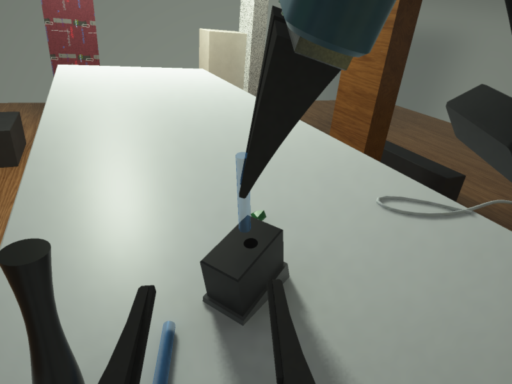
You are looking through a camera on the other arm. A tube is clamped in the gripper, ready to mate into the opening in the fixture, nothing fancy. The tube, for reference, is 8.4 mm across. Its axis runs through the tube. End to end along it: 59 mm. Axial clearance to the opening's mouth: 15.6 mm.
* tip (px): (244, 229)
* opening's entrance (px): (250, 243)
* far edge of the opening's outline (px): (250, 238)
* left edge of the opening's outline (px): (243, 243)
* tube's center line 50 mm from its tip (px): (242, 168)
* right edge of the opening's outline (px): (257, 242)
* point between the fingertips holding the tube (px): (242, 189)
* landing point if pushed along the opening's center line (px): (246, 244)
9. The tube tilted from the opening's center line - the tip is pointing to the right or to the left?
left
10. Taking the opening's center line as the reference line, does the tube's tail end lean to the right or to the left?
right
